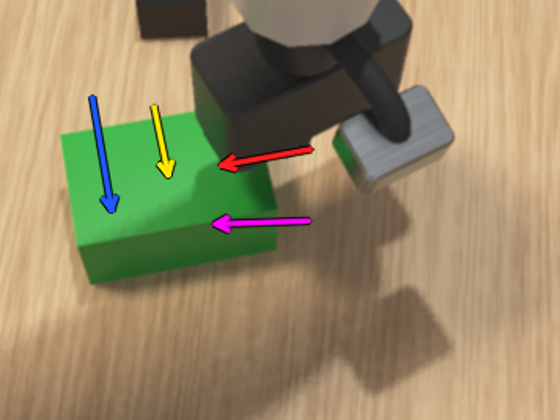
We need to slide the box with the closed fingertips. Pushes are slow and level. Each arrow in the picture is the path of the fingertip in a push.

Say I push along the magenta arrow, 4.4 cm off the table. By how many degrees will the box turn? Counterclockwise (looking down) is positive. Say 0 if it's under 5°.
-9

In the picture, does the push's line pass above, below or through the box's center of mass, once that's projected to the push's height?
Below it

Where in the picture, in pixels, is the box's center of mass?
(170, 193)
